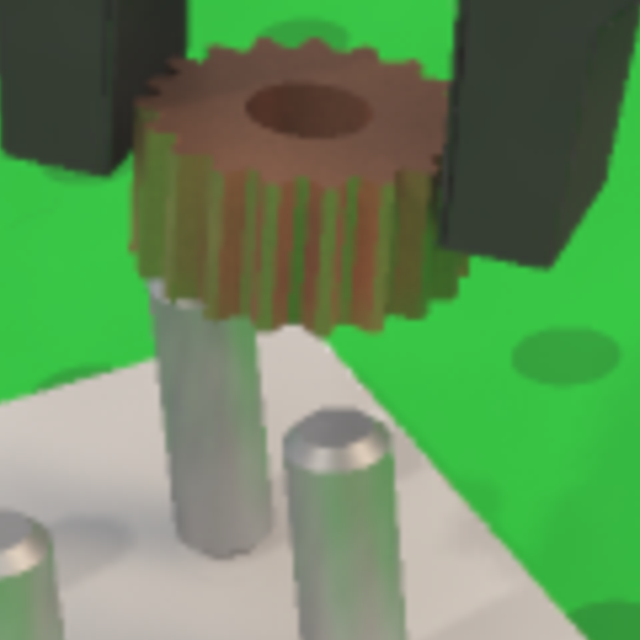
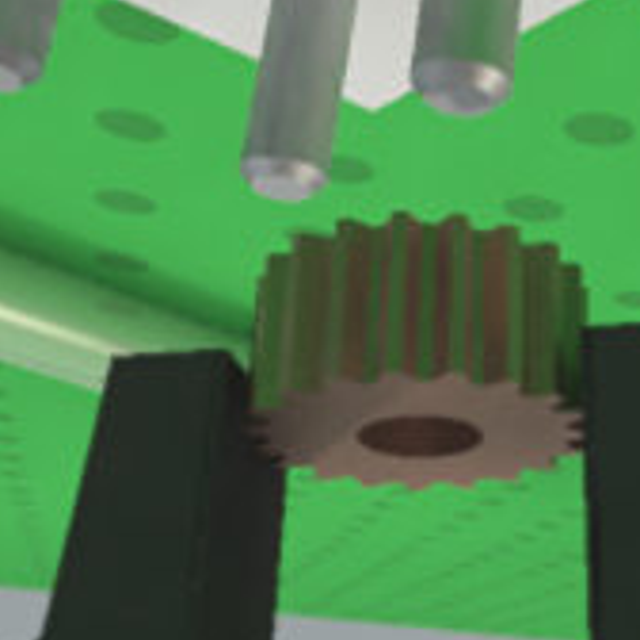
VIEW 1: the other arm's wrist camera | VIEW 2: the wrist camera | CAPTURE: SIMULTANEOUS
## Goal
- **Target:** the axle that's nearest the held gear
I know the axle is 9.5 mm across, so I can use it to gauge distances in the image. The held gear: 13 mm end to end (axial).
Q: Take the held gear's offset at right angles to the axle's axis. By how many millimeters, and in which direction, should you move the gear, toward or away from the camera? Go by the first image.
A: 1.0 mm away from the camera
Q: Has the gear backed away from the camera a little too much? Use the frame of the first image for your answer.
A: No
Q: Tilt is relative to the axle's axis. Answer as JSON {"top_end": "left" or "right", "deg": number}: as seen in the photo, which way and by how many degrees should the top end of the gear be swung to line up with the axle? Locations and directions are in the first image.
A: {"top_end": "left", "deg": 8}
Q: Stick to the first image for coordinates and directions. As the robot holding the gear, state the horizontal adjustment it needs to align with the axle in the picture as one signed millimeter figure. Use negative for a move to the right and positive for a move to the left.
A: -1.7 mm
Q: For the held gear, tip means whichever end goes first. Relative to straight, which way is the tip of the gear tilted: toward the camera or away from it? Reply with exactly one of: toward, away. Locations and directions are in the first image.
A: toward
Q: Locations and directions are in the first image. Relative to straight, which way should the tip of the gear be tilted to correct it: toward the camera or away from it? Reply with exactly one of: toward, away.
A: away
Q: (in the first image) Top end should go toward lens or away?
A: toward
